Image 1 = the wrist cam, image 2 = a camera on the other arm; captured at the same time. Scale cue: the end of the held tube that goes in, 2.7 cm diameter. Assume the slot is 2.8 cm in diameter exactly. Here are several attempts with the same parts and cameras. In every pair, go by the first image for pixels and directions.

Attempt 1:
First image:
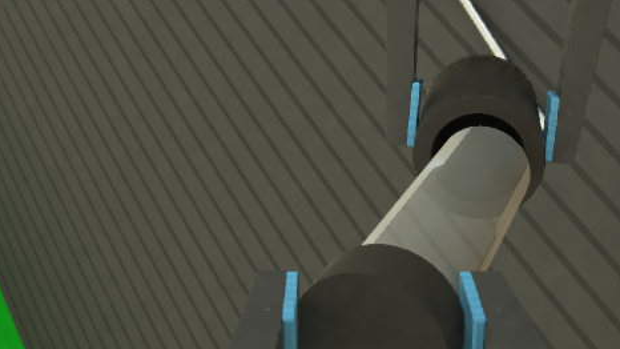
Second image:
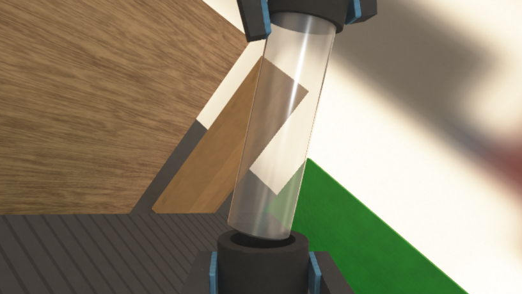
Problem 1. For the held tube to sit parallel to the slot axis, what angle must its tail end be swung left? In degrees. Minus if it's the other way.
-12

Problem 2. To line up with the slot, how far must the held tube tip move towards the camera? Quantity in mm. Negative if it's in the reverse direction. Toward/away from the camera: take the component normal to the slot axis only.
2
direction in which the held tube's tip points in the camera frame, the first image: [0.39, -0.28, 0.88]
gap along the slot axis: 3 mm

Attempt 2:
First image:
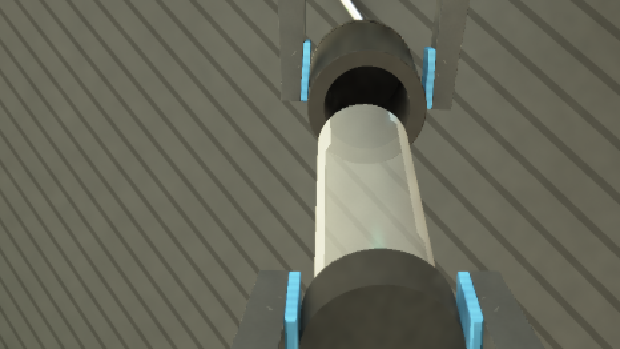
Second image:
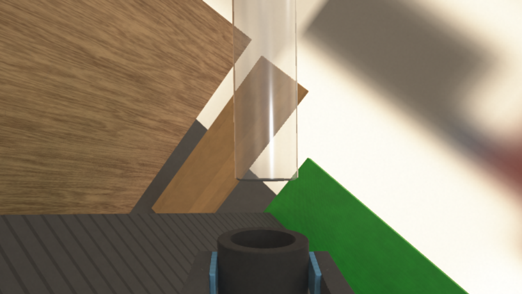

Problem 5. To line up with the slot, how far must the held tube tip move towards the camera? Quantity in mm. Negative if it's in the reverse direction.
4
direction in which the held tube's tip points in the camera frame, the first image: [0.02, -0.36, 0.93]
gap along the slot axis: 25 mm
